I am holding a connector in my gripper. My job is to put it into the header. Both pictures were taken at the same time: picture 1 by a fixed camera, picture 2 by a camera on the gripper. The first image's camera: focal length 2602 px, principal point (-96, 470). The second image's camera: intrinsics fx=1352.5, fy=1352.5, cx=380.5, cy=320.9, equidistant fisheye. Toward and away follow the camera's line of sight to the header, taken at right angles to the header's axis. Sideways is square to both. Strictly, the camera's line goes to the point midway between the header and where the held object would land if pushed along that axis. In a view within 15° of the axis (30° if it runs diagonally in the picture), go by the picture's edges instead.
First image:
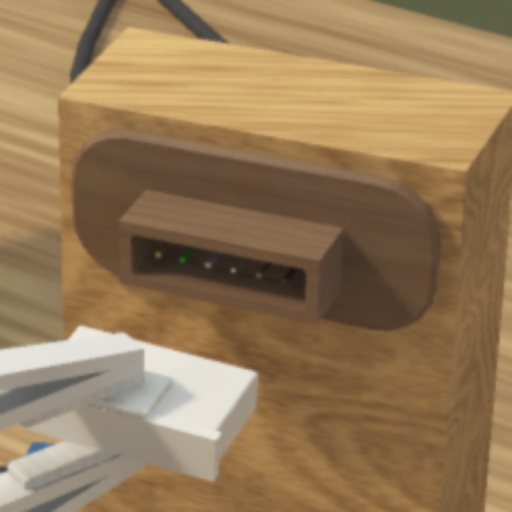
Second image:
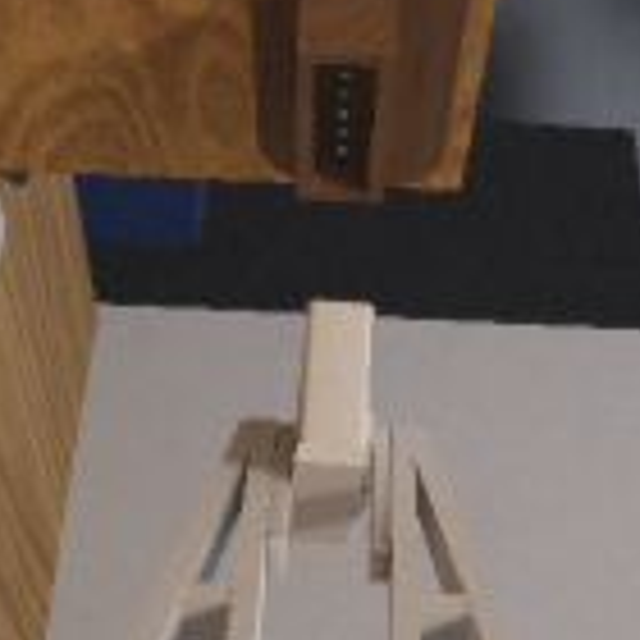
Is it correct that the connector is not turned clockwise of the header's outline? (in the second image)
No
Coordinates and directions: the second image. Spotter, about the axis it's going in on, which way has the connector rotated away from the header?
Clockwise
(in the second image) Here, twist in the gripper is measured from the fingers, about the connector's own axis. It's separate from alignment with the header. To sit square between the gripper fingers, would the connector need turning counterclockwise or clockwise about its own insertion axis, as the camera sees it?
Counterclockwise
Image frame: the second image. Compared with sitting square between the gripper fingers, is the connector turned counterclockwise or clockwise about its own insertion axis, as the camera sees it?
Clockwise
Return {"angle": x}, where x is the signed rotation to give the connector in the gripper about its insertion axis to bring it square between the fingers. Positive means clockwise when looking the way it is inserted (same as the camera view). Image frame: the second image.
{"angle": -3}
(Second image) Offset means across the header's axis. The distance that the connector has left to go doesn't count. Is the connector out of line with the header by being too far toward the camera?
No
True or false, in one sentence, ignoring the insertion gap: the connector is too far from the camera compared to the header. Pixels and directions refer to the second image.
True, it is too far from the camera.
